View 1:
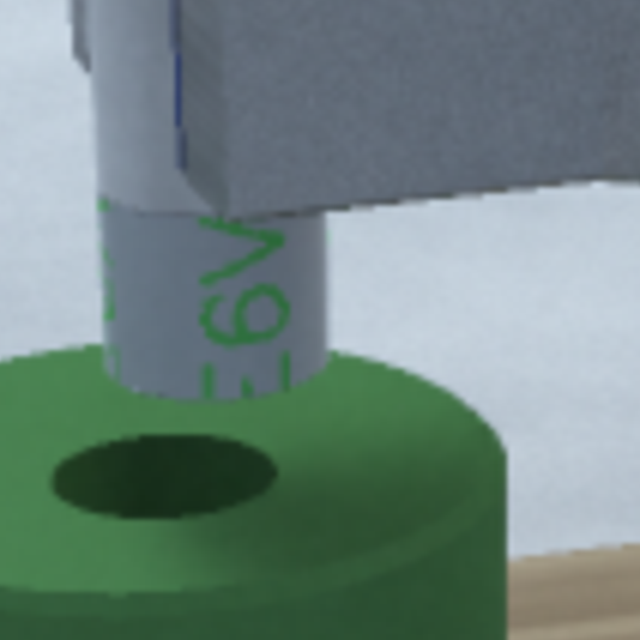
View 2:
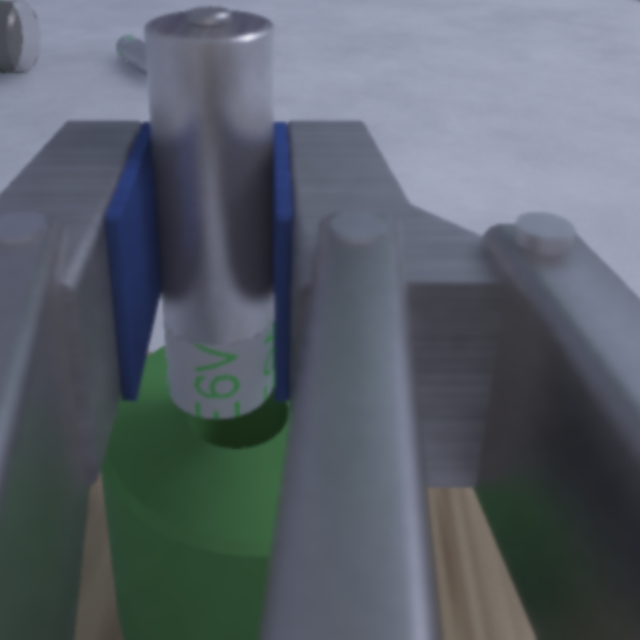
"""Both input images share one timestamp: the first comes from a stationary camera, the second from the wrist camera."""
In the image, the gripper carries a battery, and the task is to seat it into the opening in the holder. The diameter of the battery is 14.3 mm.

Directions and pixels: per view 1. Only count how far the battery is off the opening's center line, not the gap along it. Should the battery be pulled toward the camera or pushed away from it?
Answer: pushed
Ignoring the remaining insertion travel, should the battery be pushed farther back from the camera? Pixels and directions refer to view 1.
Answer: Yes.
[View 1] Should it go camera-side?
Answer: No.
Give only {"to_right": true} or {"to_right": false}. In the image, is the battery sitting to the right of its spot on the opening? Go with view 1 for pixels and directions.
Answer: {"to_right": true}
